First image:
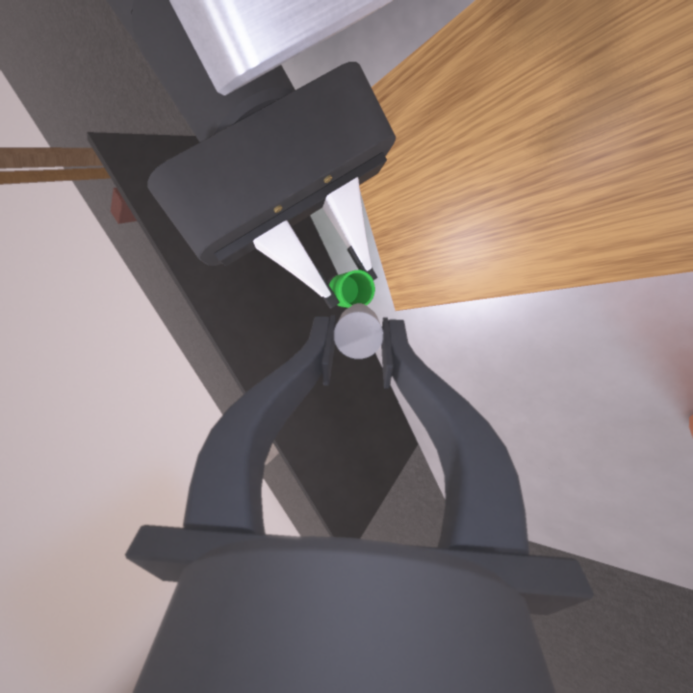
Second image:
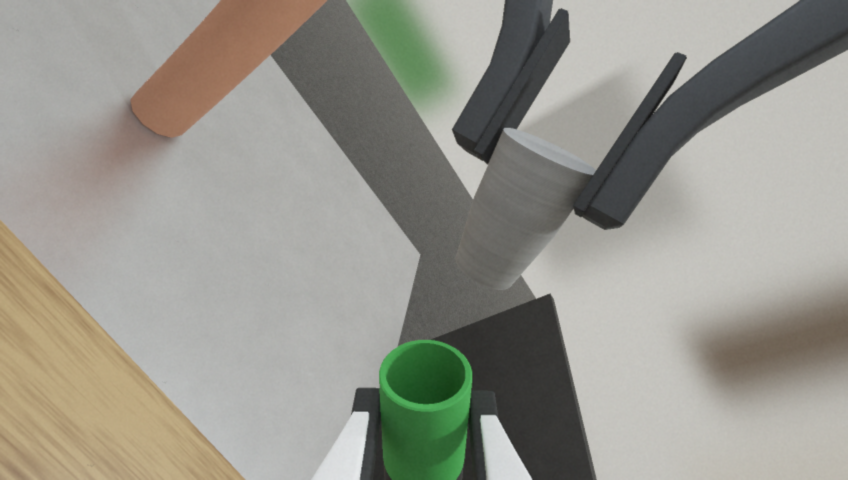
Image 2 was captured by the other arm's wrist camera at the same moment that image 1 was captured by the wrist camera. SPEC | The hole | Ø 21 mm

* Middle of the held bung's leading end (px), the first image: (359, 317)
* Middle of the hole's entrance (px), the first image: (357, 289)
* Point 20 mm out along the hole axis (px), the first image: (367, 288)
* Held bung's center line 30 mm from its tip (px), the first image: (358, 334)
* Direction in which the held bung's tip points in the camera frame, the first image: [0.07, -0.35, 0.93]
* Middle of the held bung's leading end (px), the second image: (483, 269)
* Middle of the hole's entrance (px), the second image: (425, 370)
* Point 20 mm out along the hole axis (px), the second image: (426, 309)
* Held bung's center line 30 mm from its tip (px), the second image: (543, 162)
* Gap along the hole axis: 25.7 mm
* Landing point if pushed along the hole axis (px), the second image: (476, 346)
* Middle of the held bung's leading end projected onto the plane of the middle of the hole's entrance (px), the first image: (347, 314)

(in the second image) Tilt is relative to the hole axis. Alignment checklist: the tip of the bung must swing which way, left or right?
right

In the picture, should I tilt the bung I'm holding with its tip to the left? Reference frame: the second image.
No

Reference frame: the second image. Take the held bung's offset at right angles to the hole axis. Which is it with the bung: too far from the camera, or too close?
Too far from the camera, 10.9 mm.

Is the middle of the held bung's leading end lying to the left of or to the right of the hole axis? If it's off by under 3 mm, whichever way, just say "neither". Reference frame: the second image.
Right

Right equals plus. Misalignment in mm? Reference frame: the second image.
13.3 mm

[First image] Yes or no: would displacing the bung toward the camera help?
No

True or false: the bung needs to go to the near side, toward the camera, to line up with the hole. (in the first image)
False

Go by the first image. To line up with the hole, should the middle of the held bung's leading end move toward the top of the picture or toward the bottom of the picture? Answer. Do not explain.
Up

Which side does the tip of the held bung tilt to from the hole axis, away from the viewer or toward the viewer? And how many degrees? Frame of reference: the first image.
Away, 17°

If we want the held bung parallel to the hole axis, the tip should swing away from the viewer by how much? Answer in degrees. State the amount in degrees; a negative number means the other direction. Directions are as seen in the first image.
-17
